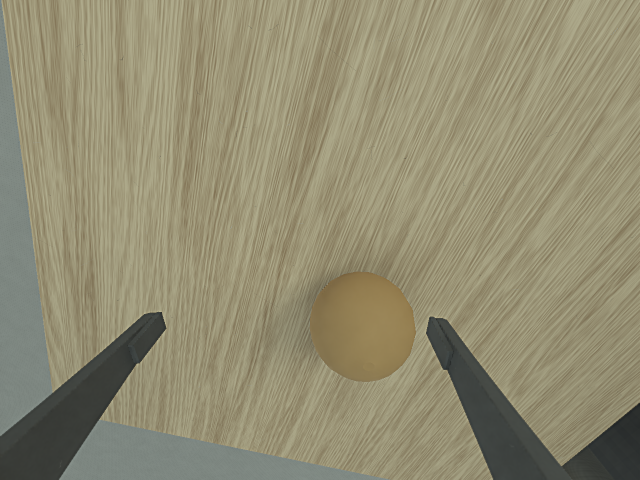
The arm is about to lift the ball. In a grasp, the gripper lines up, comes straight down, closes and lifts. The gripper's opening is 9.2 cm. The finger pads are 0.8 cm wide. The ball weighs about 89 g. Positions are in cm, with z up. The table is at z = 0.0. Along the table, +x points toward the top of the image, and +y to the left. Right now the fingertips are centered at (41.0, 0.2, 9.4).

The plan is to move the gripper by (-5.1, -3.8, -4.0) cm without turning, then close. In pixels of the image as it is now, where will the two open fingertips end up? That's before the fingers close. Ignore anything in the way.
(290, 343) and (455, 346)

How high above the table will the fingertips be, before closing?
5.4 cm

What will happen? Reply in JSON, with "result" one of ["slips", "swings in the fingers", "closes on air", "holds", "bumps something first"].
{"result": "slips"}

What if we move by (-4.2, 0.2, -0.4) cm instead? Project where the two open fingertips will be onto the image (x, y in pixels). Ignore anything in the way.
(187, 389) and (402, 394)

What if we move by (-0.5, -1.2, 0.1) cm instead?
(200, 334) and (460, 339)

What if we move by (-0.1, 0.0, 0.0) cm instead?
(165, 322) and (426, 327)

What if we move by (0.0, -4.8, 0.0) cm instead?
(299, 321) and (566, 326)
